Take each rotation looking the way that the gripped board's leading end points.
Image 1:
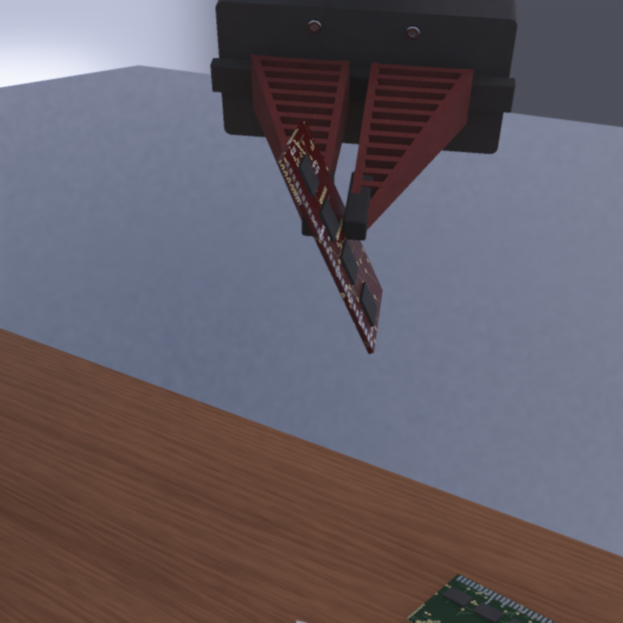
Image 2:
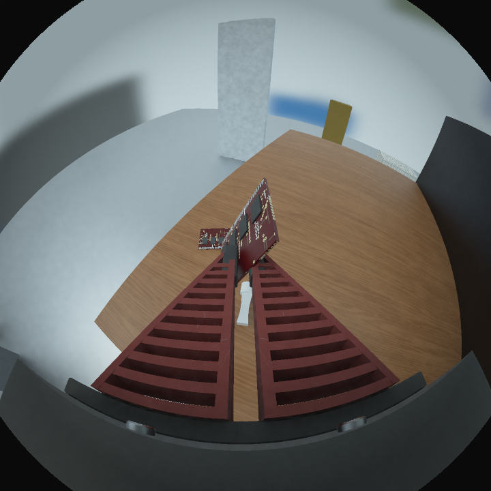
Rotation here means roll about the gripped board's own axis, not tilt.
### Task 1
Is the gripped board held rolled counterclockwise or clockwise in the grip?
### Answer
Clockwise

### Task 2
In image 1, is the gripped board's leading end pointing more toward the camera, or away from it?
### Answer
Toward
